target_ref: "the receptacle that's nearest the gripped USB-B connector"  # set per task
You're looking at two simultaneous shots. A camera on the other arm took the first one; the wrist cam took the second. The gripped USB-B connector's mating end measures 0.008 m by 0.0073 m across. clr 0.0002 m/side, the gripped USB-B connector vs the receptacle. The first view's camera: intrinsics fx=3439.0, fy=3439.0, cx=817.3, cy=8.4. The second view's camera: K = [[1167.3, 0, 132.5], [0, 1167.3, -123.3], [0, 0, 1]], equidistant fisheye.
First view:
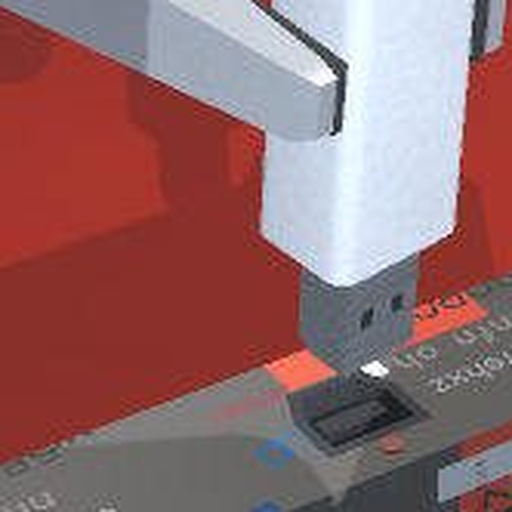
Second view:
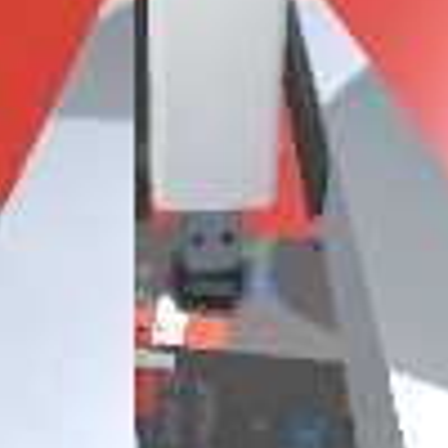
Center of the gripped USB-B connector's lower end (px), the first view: (349, 340)
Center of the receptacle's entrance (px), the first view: (351, 409)
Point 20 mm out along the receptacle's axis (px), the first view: (349, 221)
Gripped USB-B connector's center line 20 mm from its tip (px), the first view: (362, 157)
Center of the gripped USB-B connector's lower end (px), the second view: (210, 250)
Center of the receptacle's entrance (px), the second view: (209, 284)
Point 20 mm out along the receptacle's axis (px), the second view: (212, 182)
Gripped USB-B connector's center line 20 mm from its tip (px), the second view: (213, 128)
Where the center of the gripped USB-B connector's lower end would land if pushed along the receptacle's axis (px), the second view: (209, 285)
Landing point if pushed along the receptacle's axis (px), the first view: (350, 408)

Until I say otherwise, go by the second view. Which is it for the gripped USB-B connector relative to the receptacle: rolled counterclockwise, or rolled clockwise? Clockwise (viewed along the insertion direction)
Counterclockwise

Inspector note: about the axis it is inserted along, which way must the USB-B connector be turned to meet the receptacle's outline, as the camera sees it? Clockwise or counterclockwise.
clockwise

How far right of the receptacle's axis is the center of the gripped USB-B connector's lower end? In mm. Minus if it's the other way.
0.0

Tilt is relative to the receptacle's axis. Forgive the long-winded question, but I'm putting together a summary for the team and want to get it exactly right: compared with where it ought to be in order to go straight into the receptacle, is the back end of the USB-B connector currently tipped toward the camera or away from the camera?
Away

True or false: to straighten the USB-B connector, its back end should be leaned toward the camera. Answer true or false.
true

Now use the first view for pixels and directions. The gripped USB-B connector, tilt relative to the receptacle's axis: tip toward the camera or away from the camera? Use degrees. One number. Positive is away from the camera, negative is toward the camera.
+4

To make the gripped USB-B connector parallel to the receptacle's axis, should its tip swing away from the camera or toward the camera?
Toward
